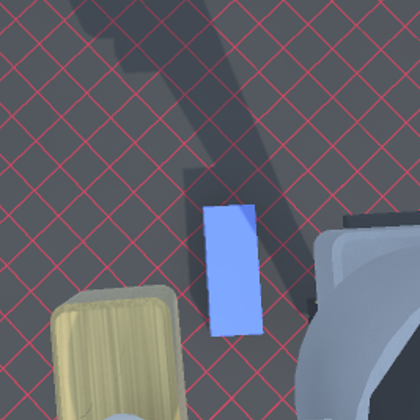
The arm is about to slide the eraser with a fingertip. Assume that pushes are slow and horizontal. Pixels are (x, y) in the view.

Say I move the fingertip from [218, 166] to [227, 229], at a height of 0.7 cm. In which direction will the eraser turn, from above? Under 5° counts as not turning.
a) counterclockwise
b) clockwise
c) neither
c

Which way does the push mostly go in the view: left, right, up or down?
down
